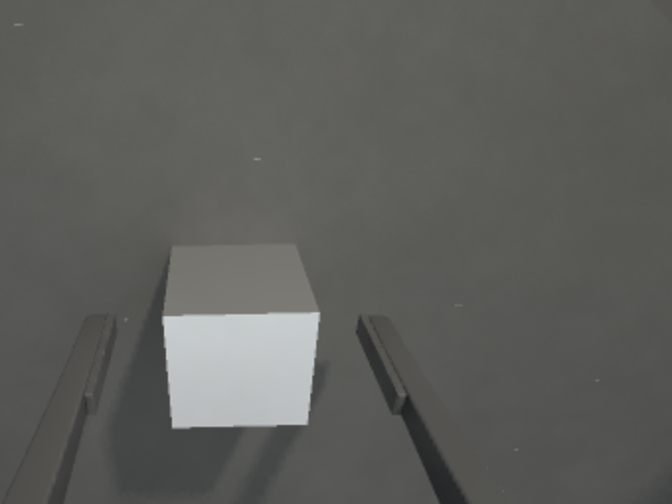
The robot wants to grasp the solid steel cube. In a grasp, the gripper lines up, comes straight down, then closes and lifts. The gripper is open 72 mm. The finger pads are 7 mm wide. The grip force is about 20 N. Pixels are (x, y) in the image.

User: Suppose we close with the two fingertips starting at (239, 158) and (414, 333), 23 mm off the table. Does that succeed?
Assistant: No.
